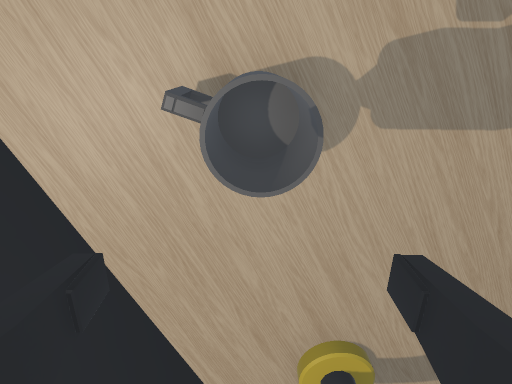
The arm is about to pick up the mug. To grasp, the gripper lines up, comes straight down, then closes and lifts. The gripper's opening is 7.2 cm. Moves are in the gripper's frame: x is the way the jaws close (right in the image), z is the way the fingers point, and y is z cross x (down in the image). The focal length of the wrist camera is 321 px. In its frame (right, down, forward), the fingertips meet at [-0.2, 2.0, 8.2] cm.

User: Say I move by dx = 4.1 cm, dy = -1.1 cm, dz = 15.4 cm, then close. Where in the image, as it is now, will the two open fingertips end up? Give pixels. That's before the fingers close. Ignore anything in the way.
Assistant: [257, 123] and [361, 124]

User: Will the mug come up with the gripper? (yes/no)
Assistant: yes
